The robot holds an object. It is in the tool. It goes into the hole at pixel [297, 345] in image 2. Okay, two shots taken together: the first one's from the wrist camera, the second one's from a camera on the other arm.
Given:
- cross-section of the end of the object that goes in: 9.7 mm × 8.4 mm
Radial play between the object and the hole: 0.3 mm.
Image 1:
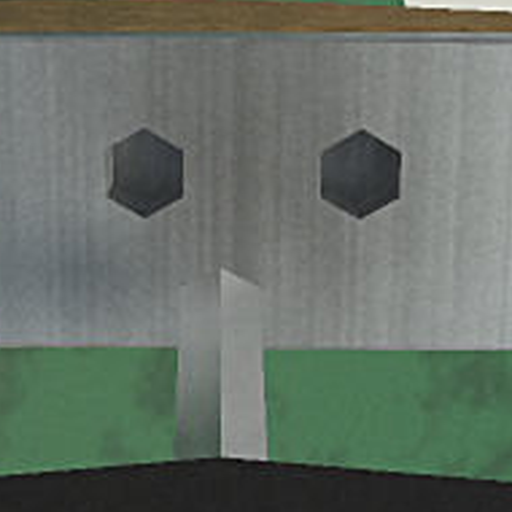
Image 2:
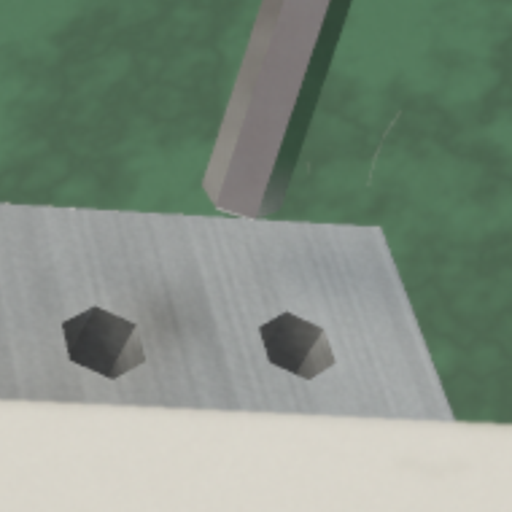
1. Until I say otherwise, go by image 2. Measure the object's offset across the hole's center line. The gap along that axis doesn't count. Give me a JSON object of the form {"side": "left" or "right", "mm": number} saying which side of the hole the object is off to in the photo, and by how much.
{"side": "left", "mm": 14.8}

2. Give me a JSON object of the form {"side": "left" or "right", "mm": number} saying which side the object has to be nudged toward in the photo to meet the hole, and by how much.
{"side": "right", "mm": 14.8}

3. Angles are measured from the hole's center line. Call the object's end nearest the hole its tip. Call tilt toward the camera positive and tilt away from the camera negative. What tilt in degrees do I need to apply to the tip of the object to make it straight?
-12.5°

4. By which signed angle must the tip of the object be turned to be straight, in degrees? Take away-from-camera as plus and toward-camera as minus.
+12.5°

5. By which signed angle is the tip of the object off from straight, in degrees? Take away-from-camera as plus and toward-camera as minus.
-12.5°

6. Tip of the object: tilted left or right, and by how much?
Right by 11.1°

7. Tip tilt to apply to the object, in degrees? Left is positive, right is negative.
+11.1°

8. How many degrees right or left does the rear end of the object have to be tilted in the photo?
11.1° right.

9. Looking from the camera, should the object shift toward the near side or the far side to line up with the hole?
Near side

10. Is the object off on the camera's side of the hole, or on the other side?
the other side

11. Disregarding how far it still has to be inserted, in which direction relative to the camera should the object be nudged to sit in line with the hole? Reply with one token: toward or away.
toward
